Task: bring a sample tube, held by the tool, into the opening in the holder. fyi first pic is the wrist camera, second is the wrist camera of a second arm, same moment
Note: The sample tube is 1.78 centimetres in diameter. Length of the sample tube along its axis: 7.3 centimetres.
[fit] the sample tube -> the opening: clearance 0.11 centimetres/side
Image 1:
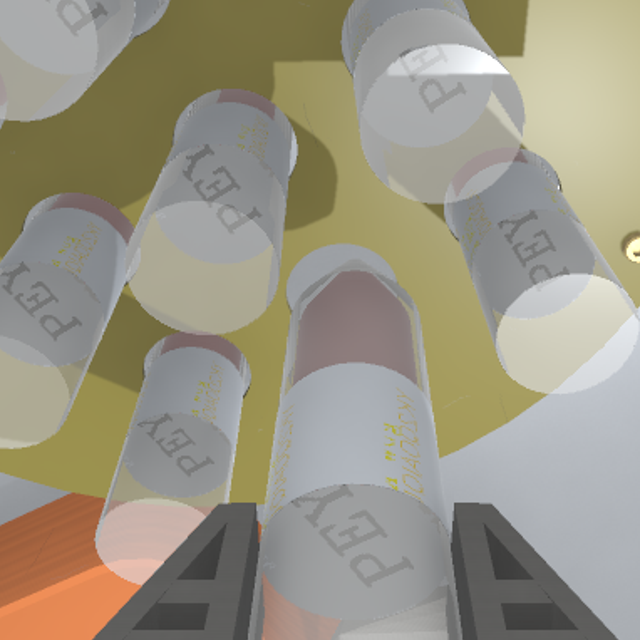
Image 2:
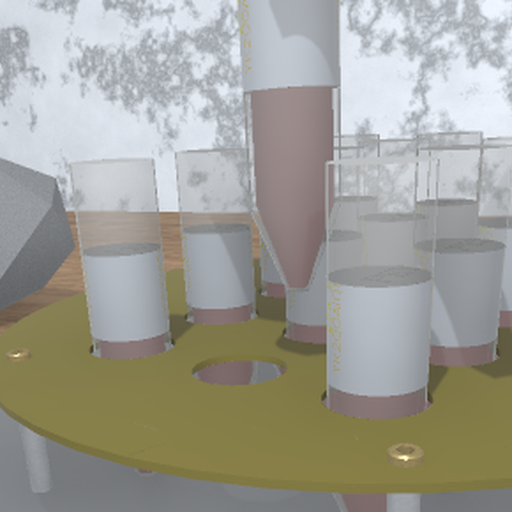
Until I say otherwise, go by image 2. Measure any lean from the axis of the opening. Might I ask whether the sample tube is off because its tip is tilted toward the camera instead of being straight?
Yes

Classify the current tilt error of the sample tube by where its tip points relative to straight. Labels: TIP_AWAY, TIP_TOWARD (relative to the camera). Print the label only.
TIP_TOWARD

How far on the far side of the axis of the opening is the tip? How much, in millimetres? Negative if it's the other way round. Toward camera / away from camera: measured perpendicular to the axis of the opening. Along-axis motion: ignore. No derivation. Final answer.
2.8

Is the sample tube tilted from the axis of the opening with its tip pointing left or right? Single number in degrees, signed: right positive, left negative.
1

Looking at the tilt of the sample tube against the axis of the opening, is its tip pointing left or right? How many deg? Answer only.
1° right

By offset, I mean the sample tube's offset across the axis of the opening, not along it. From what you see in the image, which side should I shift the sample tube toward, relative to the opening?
The left

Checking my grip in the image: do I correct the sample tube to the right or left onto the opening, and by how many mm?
Left, 12.6 mm

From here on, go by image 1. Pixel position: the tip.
[355, 271]

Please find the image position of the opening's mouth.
[342, 294]

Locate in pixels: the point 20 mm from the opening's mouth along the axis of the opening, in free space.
[345, 359]

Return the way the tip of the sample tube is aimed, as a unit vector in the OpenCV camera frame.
[0.00, -0.48, 0.88]

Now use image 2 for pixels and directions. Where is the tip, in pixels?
[298, 290]

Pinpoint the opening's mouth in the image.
[239, 368]

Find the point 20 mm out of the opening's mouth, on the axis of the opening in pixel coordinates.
[234, 271]

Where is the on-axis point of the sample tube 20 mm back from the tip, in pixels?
[294, 185]

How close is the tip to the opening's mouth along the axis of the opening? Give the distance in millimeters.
15.1 mm

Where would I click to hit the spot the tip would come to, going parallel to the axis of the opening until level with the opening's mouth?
[299, 361]

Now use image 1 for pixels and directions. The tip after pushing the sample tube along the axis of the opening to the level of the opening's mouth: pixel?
[351, 228]
